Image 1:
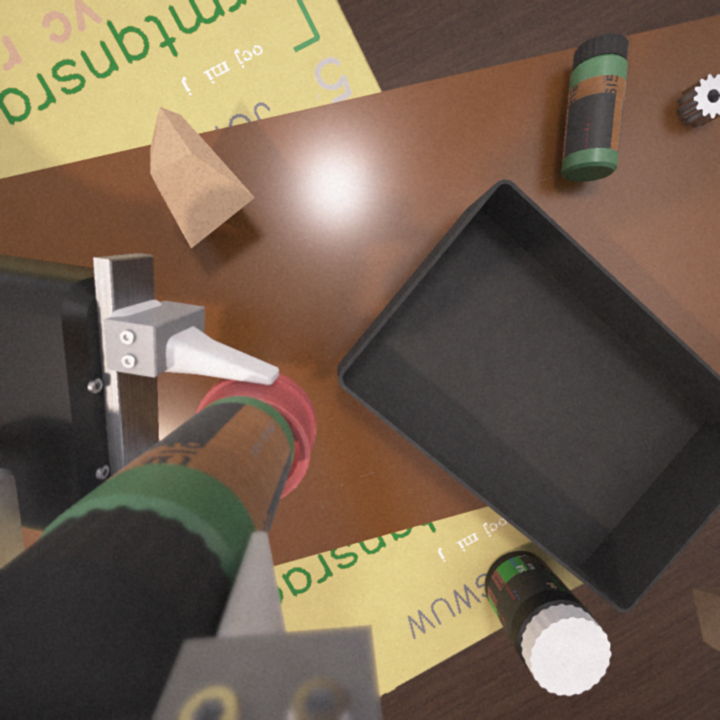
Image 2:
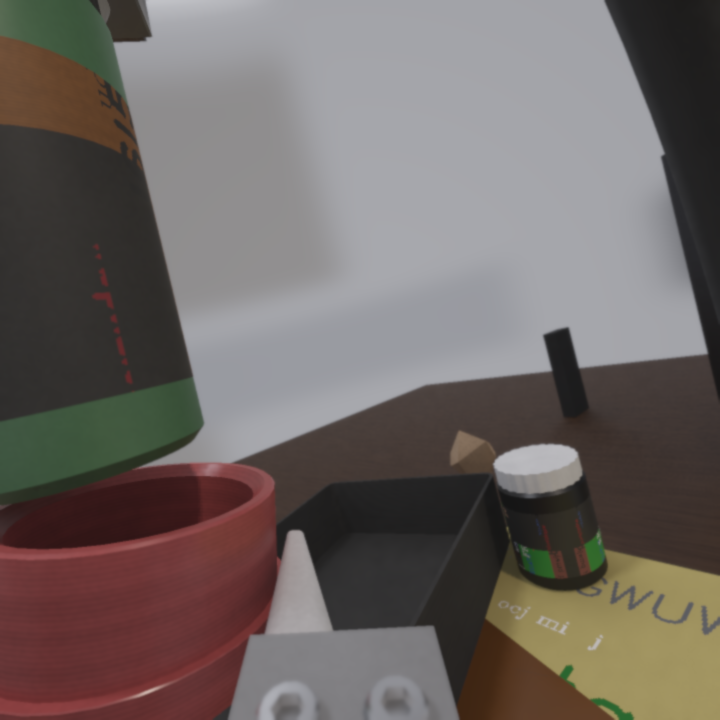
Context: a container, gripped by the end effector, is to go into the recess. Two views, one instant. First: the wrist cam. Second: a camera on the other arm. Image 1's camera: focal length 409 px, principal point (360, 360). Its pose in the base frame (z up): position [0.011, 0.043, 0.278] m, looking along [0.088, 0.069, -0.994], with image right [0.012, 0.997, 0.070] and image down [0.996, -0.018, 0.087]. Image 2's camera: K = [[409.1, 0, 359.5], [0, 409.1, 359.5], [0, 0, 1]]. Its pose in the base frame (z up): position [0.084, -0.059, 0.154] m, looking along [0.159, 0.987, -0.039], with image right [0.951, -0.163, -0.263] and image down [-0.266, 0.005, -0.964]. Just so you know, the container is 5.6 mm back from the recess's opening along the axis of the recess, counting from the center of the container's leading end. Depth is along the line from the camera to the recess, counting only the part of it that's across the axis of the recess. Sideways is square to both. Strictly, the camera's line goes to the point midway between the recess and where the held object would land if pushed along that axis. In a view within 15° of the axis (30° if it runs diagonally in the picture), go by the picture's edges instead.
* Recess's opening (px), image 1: (247, 454)
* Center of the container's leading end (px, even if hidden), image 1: (242, 446)
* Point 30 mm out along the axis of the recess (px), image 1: (226, 514)
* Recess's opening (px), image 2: (143, 494)
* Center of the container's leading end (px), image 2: (97, 463)
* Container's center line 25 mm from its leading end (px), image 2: (58, 312)
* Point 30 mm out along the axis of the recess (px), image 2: (136, 312)
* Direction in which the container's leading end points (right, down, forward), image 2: [0.21, 0.98, 0.07]
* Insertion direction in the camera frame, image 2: [0.03, 1.00, 0.00]
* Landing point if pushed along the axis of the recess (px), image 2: (98, 497)
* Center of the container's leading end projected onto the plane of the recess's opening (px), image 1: (245, 437)
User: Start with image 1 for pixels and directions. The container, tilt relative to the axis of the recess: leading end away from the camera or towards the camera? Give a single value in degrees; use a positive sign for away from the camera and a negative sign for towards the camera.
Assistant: 9
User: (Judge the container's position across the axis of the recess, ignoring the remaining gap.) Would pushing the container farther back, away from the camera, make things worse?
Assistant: No
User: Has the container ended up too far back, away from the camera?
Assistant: No
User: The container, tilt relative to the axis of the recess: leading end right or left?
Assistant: Right
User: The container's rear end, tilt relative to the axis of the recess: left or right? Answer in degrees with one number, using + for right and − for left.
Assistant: -6
